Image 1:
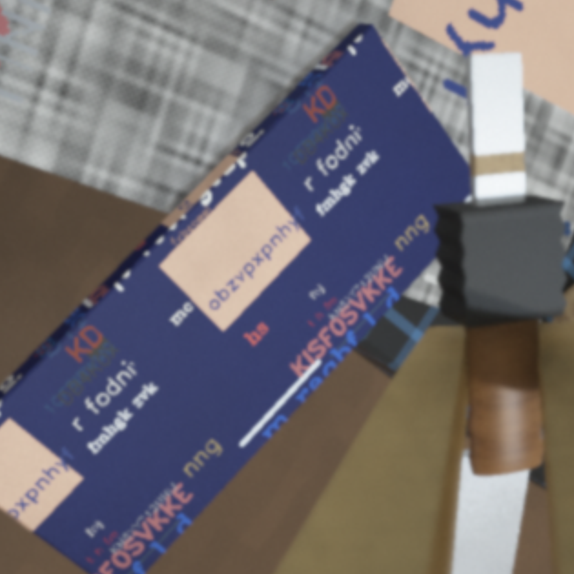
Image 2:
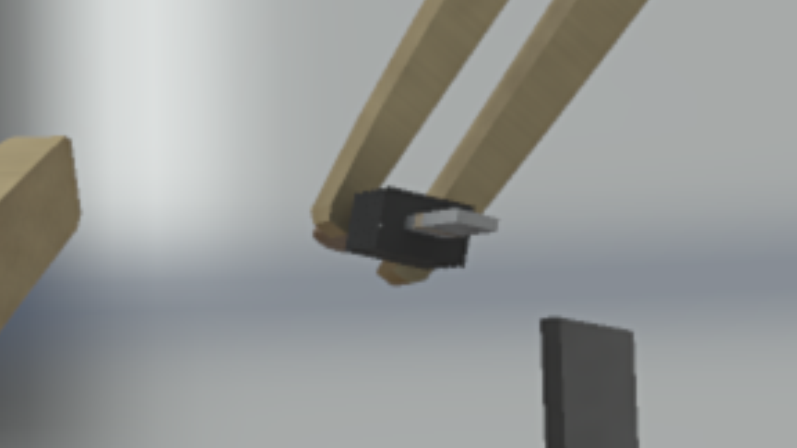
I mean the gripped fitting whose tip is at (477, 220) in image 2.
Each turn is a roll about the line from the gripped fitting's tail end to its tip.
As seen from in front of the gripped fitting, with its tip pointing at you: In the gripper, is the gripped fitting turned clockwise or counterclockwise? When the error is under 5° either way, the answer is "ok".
Counterclockwise
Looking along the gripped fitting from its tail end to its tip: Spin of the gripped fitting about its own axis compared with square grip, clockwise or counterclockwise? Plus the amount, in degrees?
Clockwise, 25°
